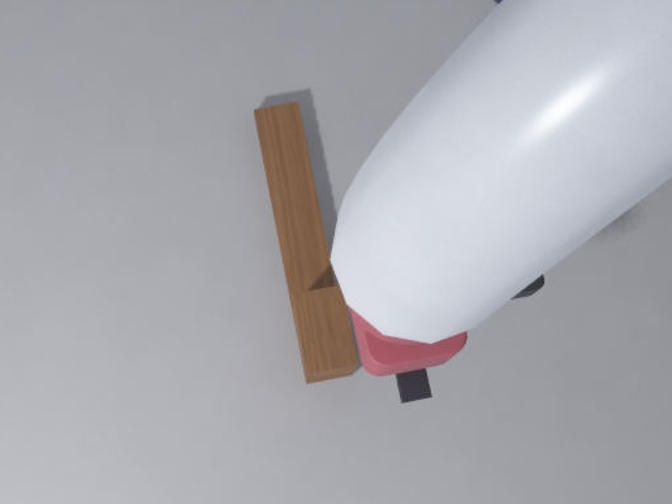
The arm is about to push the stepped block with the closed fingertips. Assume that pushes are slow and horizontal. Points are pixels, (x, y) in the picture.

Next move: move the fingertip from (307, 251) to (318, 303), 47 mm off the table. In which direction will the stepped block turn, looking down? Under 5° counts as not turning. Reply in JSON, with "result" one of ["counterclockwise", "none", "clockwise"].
{"result": "none"}

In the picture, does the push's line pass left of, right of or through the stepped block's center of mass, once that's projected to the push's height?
Through it

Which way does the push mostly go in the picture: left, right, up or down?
down
